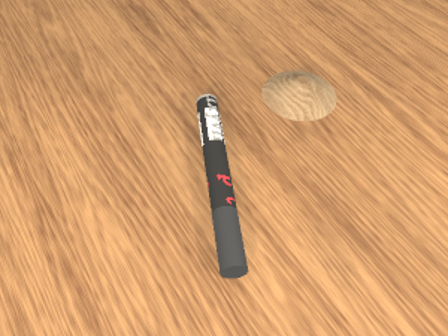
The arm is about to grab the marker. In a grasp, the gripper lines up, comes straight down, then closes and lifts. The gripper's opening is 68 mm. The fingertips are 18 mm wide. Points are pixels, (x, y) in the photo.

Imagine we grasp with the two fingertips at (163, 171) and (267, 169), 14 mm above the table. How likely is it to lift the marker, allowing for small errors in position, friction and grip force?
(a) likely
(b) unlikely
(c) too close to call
c
